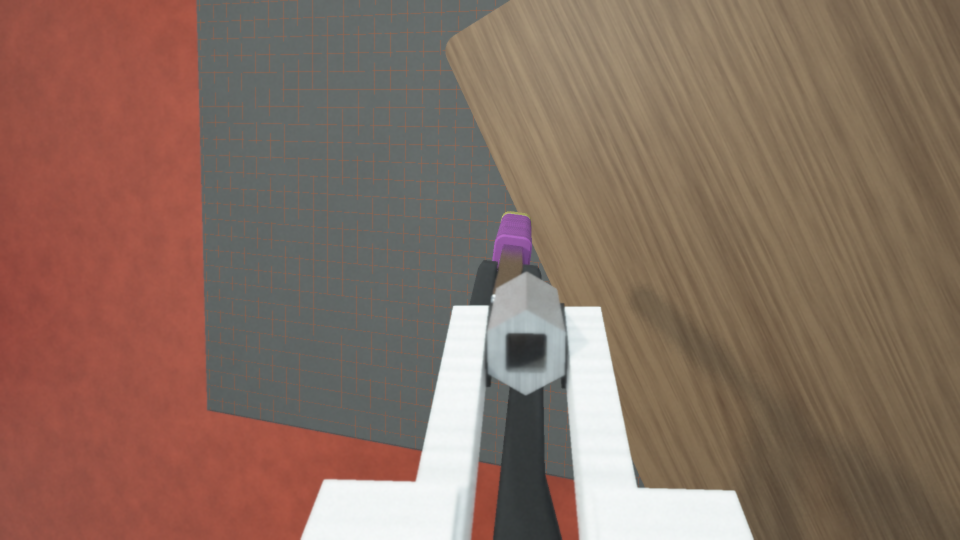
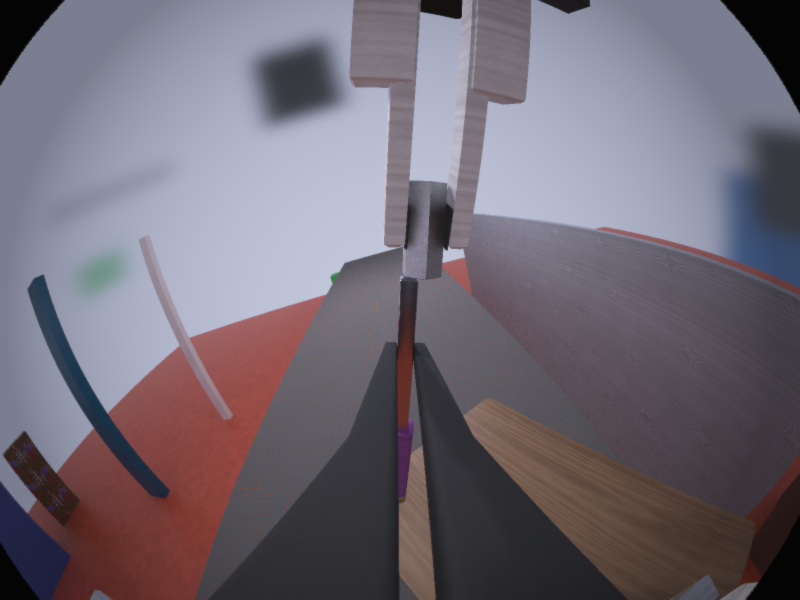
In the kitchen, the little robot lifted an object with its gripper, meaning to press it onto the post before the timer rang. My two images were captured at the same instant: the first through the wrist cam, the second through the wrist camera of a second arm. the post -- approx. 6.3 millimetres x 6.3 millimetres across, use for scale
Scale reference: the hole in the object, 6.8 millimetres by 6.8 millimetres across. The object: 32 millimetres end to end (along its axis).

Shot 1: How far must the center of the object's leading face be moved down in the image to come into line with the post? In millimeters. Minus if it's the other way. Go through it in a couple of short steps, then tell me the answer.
Leading end at x=526, y=305, post at x=504, y=312
Gap along the axis ≈ 0.1 mm
Pushed straight on, it lands at x=526, y=305
Its miss has a component of 7.5 px up in the image
Scale that way ≈ 4.62 px/mm
Offset = 7.5 / 4.62 = 1.6 mm
=> 1.6
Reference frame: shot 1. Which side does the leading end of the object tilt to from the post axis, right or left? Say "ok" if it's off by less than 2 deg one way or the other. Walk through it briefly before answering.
Leading end at x=526, y=305
30 mm back along its center line: x=526, y=349
If it were straight, that would be at x=526, y=349
The difference has a component of 0.0 px right
At about 6.02 px/mm, that's 0.0 / 6.02 = 0.0 mm
Its back end leans asin(0.0 / 30) = 0° that way
=> ok
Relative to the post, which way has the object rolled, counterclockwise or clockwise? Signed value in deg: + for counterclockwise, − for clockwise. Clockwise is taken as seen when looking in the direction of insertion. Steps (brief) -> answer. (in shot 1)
Across its leading end, its midline runs from x=496, y=304 to x=556, y=305
Matched to the post, that would run from x=496, y=301 to x=556, y=309
So it's rolled about 7° counterclockwise
=> 7
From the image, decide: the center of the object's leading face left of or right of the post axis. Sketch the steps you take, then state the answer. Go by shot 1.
Leading end at x=526, y=305, post at x=504, y=312
Gap along the axis ≈ 0.1 mm
Pushed straight on, it lands at x=526, y=305
Its miss has a component of 21.8 px right
Scale that way ≈ 4.77 px/mm
Offset = 21.8 / 4.77 = 4.6 mm
=> right
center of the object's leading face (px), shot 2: x=421, y=274
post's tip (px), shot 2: x=409, y=276
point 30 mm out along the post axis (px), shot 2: x=412, y=187
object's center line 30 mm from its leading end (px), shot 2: x=425, y=188
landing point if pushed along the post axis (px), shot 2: x=421, y=275
